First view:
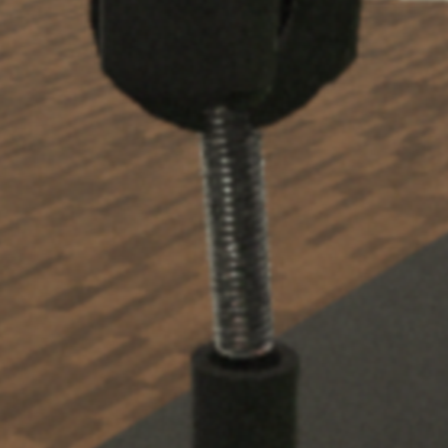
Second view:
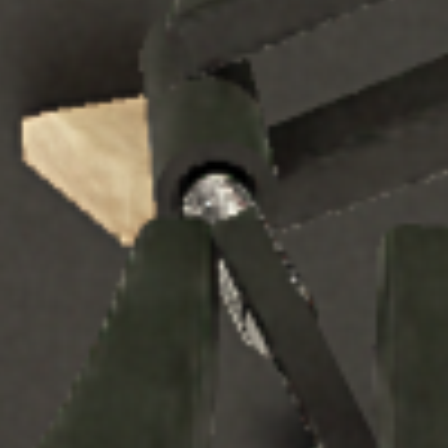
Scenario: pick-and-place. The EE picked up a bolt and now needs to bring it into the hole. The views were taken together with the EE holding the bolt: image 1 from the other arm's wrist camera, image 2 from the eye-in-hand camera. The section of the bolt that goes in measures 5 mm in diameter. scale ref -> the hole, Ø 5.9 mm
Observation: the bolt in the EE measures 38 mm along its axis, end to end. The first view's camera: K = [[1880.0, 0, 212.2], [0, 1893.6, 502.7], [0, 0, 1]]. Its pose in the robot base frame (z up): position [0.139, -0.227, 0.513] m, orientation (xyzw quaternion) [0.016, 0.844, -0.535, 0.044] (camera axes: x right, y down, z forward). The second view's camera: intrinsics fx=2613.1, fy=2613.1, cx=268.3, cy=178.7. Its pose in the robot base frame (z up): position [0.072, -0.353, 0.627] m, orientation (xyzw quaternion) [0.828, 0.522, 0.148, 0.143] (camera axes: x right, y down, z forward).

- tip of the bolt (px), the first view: (245, 344)
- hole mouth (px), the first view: (244, 357)
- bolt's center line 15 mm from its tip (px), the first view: (233, 173)
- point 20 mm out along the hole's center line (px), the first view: (247, 116)
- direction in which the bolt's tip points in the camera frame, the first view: [0.07, 0.84, 0.54]
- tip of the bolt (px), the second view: (215, 206)
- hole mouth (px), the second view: (217, 200)
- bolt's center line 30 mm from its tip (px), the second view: (307, 370)
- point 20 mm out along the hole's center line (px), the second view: (232, 299)
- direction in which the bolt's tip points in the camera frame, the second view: [-0.20, -0.32, 0.93]
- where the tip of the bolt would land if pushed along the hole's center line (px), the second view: (214, 201)
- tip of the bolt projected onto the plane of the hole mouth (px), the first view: (244, 356)
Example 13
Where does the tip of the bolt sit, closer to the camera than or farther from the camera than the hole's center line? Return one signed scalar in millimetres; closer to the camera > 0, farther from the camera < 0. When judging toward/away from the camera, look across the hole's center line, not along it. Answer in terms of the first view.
-0.2
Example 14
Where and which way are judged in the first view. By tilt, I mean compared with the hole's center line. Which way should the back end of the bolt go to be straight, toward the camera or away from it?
Away from the camera, by 7°.
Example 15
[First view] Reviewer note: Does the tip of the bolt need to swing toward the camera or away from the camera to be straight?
The tip needs to swing 7° toward the camera.
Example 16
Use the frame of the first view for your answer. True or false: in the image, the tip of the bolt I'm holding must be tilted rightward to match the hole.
False
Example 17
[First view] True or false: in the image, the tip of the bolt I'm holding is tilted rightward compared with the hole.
True
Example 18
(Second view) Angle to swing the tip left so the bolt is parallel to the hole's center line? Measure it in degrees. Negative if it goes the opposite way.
-8
